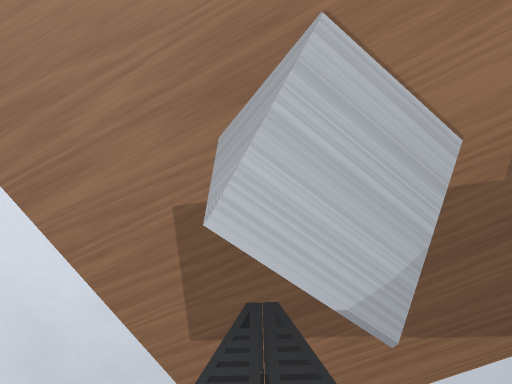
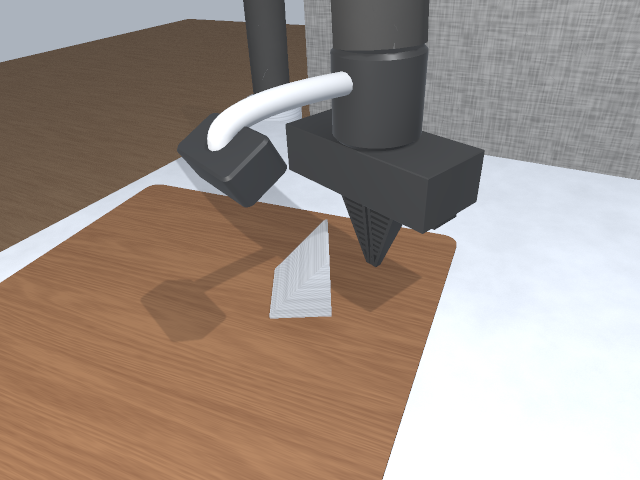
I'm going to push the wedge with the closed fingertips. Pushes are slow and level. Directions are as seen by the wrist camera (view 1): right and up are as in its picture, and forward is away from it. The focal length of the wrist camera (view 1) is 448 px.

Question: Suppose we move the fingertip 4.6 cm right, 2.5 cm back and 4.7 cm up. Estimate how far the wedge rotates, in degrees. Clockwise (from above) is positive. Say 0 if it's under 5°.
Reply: -51

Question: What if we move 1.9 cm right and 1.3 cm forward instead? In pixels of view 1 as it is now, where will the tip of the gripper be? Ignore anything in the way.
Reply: [312, 299]

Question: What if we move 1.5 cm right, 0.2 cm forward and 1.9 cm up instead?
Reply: [305, 252]

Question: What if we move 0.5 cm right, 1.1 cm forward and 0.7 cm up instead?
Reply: [274, 280]

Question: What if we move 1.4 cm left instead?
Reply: [220, 308]
